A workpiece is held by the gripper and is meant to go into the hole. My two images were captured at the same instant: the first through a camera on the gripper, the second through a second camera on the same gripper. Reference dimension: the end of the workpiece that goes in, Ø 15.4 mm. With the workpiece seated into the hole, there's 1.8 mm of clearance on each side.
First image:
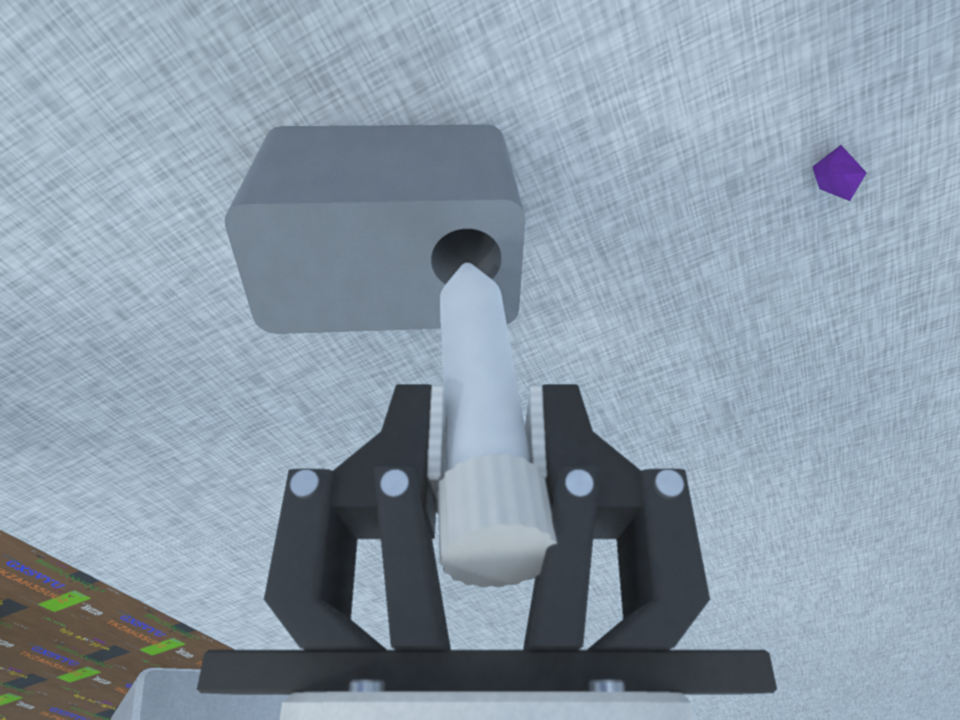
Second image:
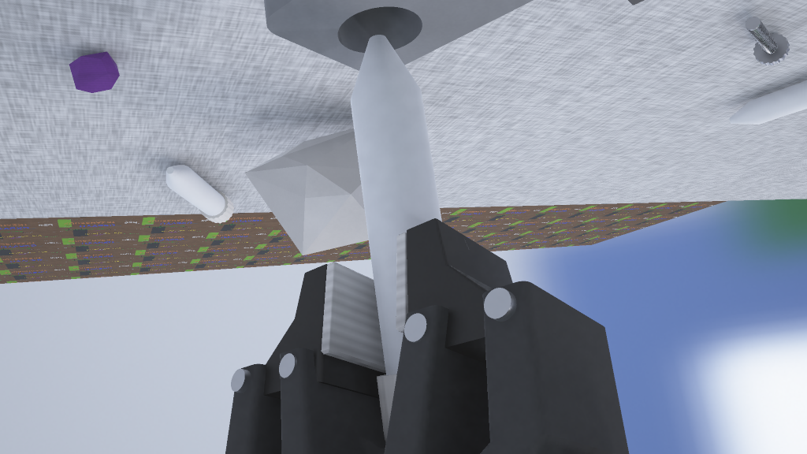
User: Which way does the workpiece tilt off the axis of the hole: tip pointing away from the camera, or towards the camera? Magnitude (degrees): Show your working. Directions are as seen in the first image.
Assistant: If it were straight, the workpiece would be seen about 33° from end-on
It's seen about 33° from end-on
Its tail end leans 33 - 33 = 0°
Final answer: 0°
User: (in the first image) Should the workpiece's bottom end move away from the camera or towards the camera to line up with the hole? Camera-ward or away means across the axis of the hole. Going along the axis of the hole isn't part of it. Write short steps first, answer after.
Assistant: The first image: tip at (467, 269), hole at (466, 260)
The second image: tip at (377, 39), hole at (380, 31)
Let g be the gap along the axis, d the offset away from the first image's camera, and s the offset to the right in the first image
s ≈ 0.0 mm
In the first image it looks 2.3 mm out along the axis: 0.53 g + 0.85 d = 2.3
In the second image it looks 1.6 mm out along the axis: 0.87 g - 0.38 d + 0.32 s = 1.6
Solving: g = 2.4 mm, d = 1.2 mm
Final answer: towards
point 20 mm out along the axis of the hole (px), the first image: (471, 304)
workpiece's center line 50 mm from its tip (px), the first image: (482, 402)
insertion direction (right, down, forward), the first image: [-0.08, -0.67, 0.74]
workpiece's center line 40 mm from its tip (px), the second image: (402, 214)
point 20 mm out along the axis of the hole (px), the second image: (393, 114)
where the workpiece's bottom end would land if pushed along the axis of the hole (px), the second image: (376, 29)
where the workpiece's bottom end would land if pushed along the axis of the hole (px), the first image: (466, 264)
